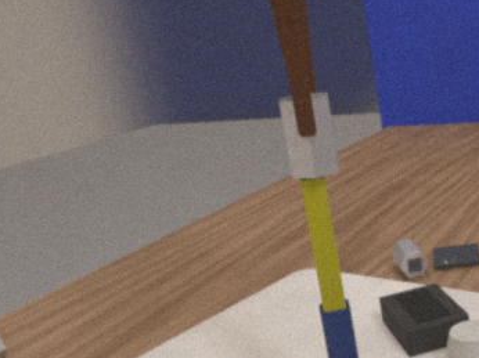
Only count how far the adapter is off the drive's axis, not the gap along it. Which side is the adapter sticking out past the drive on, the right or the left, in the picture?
right
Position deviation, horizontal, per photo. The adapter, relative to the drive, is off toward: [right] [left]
Right
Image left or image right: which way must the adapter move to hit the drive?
Image left
